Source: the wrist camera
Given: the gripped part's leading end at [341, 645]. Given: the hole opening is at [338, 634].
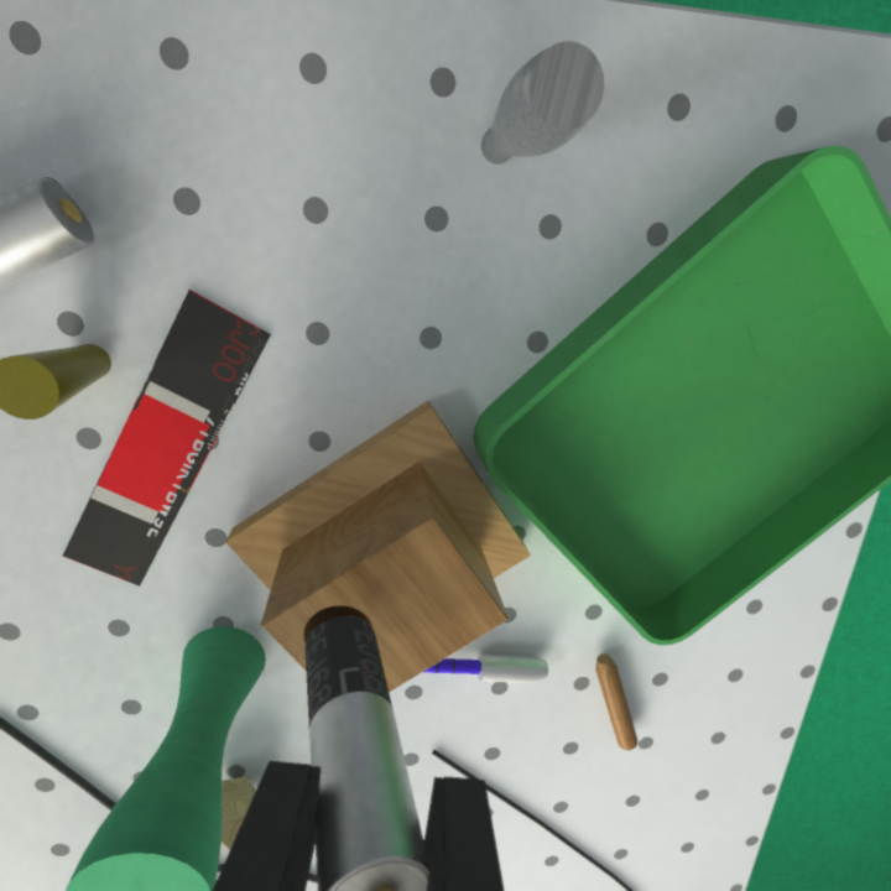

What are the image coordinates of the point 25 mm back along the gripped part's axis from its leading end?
[350, 710]

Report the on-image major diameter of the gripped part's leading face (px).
73 px

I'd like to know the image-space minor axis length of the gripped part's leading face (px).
56 px

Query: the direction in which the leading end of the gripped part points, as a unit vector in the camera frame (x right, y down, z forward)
[-0.27, -0.34, 0.90]

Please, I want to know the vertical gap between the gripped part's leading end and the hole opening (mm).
11.2 mm

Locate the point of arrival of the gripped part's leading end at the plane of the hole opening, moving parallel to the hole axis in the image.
[342, 621]

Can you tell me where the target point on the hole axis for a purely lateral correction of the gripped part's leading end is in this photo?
[336, 658]

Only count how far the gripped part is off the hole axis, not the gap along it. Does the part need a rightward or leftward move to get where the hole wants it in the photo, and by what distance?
Leftward, 0.9 mm

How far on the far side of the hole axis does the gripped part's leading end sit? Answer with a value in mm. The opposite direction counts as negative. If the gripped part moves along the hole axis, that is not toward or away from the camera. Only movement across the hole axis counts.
-5.0

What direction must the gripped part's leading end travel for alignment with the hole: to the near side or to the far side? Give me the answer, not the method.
Far side

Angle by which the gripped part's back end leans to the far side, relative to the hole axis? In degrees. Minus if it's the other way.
0

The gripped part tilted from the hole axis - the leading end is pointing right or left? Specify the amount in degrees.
Left, 8°

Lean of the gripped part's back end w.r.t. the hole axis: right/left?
Right
